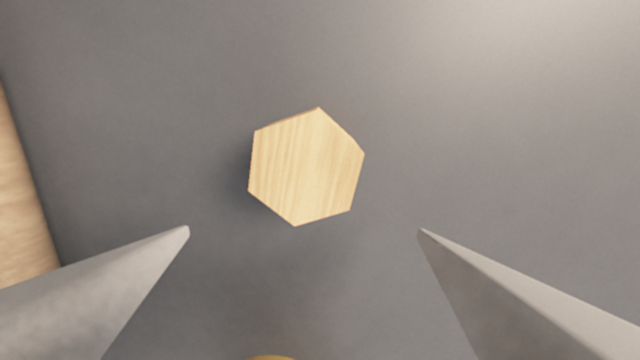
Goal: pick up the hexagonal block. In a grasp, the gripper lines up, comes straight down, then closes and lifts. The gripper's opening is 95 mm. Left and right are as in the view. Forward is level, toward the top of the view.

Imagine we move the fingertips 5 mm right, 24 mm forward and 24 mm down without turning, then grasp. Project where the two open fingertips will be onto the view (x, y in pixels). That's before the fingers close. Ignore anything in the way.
[218, 160] and [415, 163]

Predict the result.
It's held firmly, and lifts cleanly.

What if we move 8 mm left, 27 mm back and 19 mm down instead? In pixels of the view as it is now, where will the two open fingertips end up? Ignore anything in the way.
[201, 256] and [380, 259]
